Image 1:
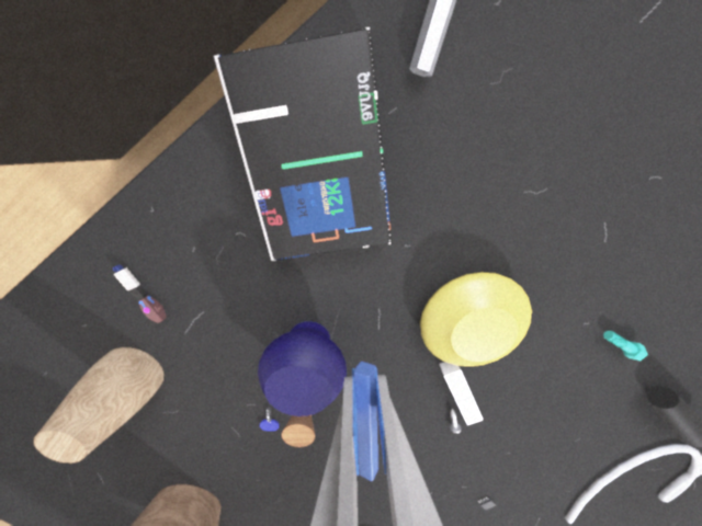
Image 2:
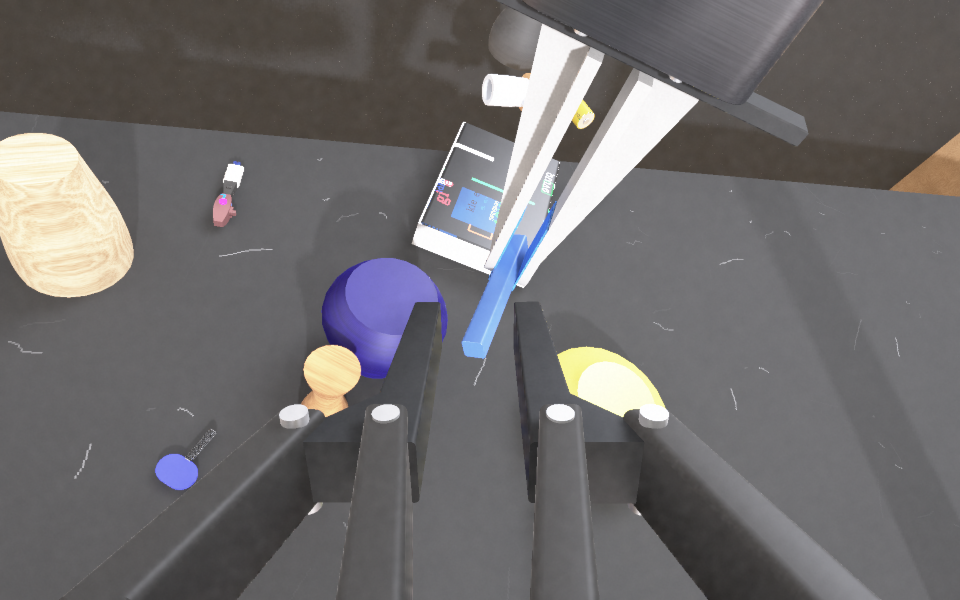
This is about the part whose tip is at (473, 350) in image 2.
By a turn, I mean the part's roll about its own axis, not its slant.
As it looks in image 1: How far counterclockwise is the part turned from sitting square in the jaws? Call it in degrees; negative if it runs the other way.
-29

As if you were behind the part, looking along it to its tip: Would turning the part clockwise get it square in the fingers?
No
